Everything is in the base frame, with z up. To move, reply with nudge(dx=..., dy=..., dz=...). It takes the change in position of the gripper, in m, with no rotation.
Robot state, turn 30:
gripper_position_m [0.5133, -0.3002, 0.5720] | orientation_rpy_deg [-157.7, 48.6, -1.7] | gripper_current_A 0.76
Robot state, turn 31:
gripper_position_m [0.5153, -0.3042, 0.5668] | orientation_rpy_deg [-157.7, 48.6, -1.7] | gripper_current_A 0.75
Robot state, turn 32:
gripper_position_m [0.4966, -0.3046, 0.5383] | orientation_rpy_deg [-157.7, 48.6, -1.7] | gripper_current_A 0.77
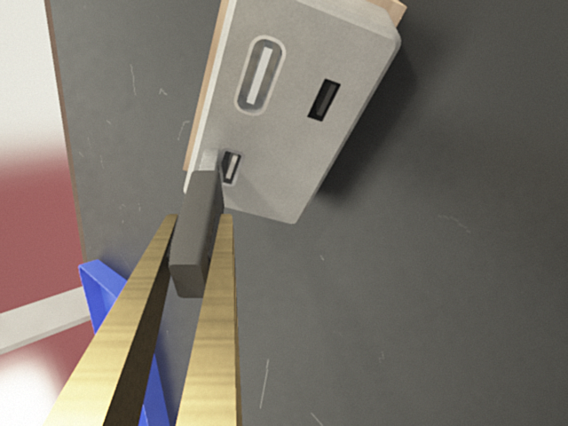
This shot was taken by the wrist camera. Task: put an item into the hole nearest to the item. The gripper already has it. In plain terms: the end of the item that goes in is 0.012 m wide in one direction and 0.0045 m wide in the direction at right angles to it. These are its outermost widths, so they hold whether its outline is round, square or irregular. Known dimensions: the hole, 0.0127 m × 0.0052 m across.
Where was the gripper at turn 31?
[0.5153, -0.3042, 0.5668]

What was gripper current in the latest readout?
0.77 A
